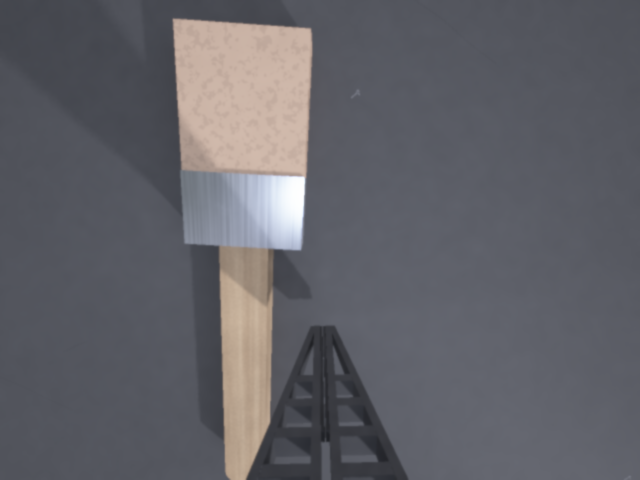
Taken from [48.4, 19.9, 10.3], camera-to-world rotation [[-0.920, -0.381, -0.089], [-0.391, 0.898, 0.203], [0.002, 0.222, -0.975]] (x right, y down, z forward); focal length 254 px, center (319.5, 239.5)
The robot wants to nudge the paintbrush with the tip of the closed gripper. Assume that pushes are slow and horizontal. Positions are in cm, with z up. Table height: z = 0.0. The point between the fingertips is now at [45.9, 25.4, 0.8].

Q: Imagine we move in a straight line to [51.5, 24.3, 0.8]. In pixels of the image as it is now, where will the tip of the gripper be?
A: [200, 257]

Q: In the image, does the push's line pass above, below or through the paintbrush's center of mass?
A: Below it

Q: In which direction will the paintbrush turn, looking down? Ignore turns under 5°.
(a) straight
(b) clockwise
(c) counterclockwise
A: b

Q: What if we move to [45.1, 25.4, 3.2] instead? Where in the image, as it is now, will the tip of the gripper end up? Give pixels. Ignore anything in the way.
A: [344, 379]
